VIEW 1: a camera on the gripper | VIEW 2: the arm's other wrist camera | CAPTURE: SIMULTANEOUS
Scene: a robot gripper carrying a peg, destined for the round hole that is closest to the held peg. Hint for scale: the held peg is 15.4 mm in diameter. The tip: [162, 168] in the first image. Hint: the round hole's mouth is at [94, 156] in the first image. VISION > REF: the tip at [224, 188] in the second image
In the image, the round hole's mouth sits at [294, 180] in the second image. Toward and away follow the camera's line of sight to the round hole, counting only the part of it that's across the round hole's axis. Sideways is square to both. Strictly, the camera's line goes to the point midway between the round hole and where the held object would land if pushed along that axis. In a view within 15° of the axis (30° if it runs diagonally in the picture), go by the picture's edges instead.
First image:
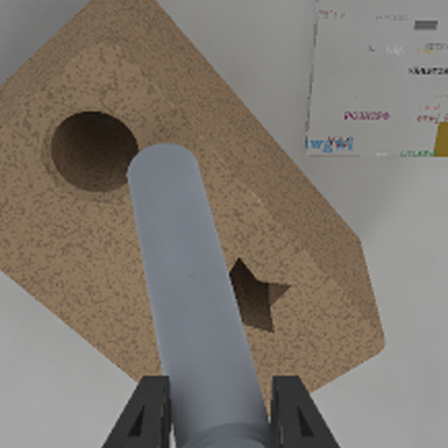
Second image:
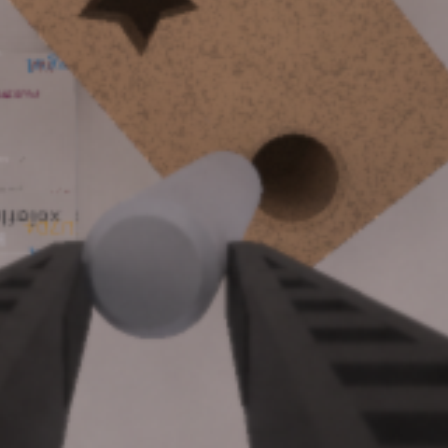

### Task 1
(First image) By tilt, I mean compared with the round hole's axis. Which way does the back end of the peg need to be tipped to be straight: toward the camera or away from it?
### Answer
The back end needs to be tipped toward the camera.
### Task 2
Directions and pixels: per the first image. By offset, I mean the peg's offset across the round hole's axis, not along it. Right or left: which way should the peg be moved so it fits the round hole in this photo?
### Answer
left
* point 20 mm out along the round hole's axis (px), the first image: [82, 201]
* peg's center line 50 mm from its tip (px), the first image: [201, 340]
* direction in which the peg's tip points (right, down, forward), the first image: [-0.18, -0.73, 0.66]
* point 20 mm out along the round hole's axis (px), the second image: [311, 209]
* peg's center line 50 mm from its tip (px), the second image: [184, 230]
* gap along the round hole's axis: 5.7 mm
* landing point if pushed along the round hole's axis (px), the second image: [222, 180]
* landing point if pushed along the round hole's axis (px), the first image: [163, 156]
